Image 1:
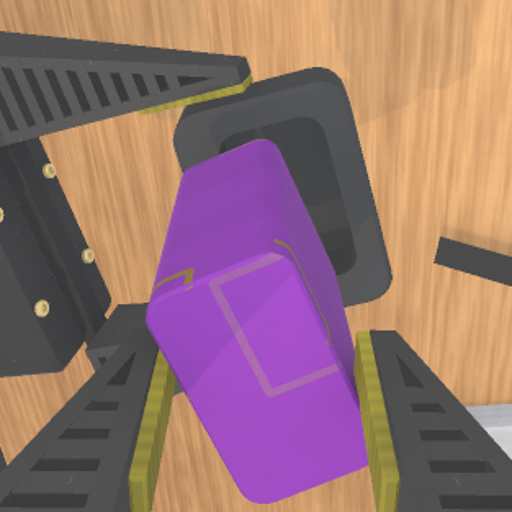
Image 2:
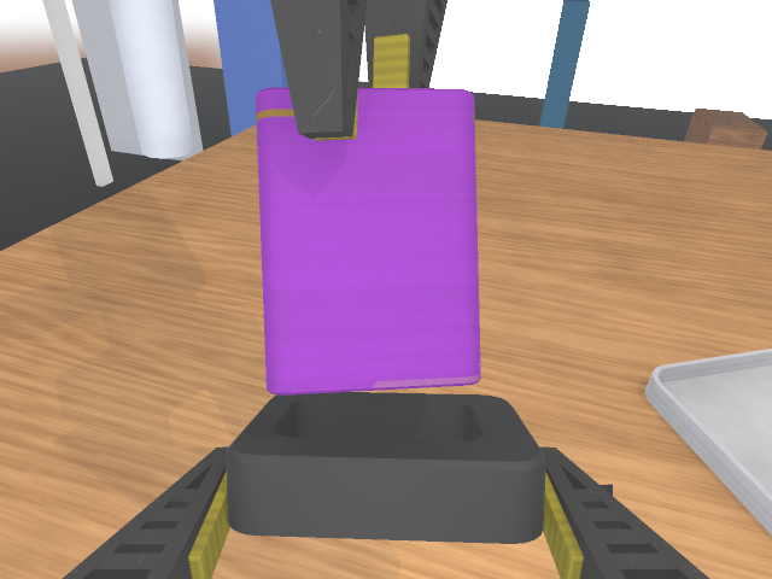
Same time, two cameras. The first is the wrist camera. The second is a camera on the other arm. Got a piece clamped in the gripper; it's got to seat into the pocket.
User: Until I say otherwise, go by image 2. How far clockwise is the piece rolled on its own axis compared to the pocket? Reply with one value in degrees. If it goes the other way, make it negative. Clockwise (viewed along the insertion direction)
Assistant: -8

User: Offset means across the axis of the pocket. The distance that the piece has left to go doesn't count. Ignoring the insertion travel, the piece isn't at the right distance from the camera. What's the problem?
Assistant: It's too close to the camera.

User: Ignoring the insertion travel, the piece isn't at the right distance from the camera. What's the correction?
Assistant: Move it farther from the camera.

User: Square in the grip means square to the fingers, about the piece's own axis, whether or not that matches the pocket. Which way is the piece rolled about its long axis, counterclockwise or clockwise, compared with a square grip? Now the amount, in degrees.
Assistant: Counterclockwise, 24°

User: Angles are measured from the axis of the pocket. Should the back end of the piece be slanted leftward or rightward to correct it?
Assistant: It should be slanted rightward.

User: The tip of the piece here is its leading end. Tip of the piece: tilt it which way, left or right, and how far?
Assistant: 2° to the left

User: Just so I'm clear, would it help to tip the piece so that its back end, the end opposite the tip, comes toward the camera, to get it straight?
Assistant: Yes

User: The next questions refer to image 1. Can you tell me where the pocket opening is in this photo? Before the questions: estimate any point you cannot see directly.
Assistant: (289, 206)

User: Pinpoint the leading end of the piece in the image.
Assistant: (260, 230)

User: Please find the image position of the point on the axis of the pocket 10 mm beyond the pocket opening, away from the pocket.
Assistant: (290, 224)

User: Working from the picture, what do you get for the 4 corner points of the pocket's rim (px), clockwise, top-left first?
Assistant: (213, 138), (319, 111), (361, 269), (262, 293)

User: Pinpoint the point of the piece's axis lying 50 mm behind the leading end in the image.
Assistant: (265, 348)

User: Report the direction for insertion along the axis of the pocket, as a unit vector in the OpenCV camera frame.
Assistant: [-0.01, -0.33, 0.95]

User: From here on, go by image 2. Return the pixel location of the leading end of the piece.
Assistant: (372, 378)

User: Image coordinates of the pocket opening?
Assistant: (379, 417)

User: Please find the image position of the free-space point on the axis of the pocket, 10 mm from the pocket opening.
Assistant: (379, 377)

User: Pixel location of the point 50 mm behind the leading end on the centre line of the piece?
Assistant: (365, 158)

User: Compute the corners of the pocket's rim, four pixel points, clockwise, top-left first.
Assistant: (295, 397), (470, 401), (486, 442), (266, 436)

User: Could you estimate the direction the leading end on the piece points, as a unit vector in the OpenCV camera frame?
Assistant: [0.03, 1.00, 0.03]

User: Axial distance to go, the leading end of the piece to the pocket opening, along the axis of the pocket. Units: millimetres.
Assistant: 11.9 mm

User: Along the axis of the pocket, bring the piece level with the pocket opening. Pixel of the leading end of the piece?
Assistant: (372, 428)

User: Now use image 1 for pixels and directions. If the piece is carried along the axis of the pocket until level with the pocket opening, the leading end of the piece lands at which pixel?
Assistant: (261, 209)
